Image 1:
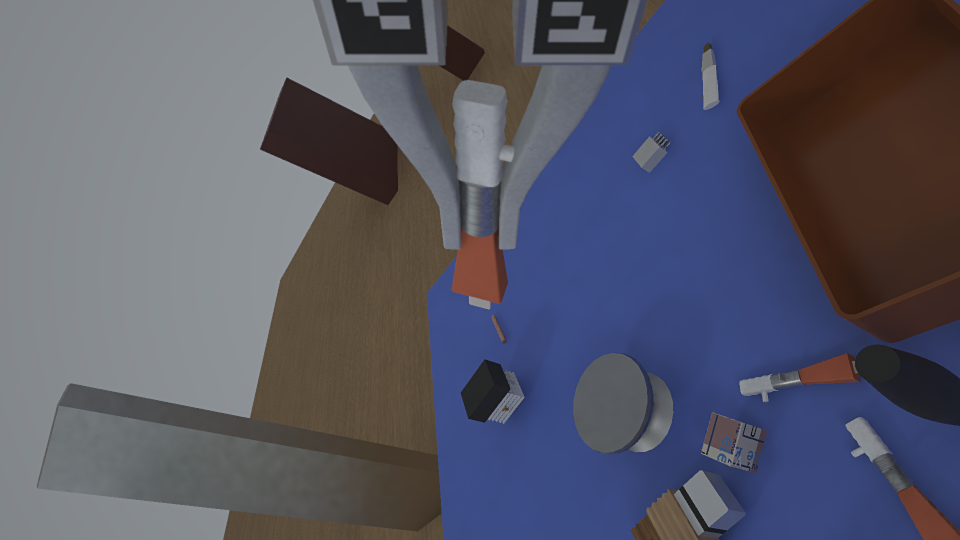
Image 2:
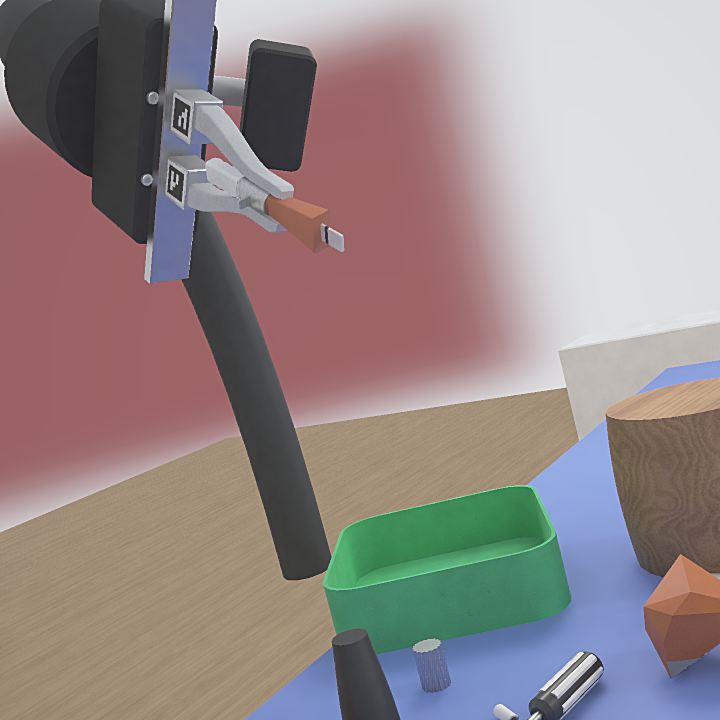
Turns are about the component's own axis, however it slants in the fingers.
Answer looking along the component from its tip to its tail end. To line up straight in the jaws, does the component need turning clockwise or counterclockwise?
Clockwise
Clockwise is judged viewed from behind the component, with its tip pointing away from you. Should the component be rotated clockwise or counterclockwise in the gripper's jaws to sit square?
Counterclockwise
